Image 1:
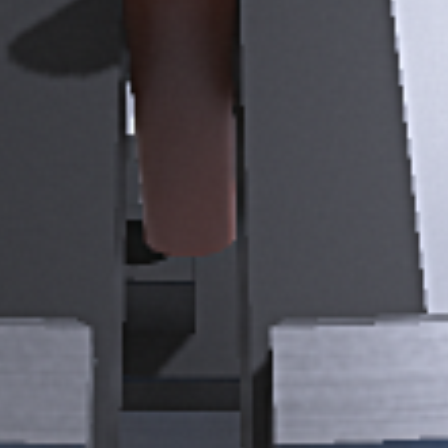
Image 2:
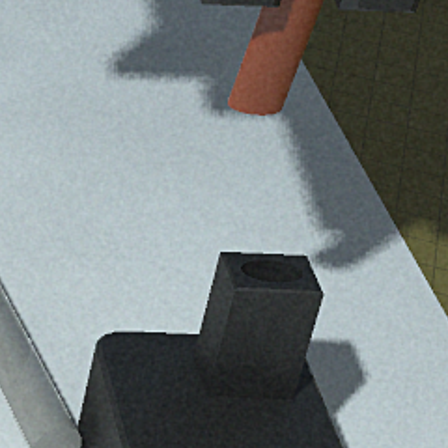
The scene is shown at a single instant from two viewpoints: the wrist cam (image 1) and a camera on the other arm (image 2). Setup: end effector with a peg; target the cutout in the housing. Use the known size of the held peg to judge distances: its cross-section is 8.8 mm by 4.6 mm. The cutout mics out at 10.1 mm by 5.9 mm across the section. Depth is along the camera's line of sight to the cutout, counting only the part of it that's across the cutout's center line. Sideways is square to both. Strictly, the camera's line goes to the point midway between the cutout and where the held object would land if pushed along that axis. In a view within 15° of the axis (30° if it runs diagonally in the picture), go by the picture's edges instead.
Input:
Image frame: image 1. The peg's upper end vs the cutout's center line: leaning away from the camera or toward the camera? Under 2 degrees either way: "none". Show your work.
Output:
If it were straight, the peg would be seen about 19° from end-on
It's seen about 29° from end-on
Its upper end leans 29 - 19 = 10° away from the camera, so its lower end points toward the camera
Answer: Away
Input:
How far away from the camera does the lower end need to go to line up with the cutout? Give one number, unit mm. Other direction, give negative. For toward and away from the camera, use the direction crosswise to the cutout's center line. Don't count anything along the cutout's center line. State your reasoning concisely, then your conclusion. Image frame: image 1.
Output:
Image 1: lower end at [189, 237], cutout at [134, 242]
Image 2: lower end at [254, 105], cutout at [271, 271]
Let g be the gap along the axis, d the offset away from image 1's camera, and s the offset to the right in image 1
s ≈ 5.9 mm
In image 1 it looks 0.0 mm out along the axis: 0.32 g + 0.95 d - 0.05 s = 0.0
In image 2 it looks 24.7 mm out along the axis: 0.82 g - 0.51 d - 0.26 s = 24.7
Solving: g = 26.6 mm, d = -8.7 mm
Answer: 8.7
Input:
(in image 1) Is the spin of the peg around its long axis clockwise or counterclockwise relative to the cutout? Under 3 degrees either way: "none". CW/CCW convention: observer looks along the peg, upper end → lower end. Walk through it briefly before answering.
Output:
Across its lower end, its midline runs from [145, 237] to [232, 236]
Matched to the cutout, that would run from [145, 237] to [232, 236]
So it's rolled about 0°
Answer: none
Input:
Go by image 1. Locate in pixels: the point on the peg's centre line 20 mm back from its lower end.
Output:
[184, 130]
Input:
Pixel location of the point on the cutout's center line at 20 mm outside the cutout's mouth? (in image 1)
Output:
[128, 183]
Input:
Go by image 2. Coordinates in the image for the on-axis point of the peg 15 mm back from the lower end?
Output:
[281, 34]
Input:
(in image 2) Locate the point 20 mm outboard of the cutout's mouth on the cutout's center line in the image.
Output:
[299, 170]
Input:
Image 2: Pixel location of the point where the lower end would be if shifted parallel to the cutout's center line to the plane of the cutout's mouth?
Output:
[220, 238]
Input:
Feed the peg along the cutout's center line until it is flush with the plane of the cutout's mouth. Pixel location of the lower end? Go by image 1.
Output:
[189, 309]
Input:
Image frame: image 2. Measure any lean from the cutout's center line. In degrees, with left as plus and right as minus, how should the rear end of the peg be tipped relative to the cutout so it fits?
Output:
+5°
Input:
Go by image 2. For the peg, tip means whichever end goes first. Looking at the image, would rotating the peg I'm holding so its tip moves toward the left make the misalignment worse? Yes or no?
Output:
Yes
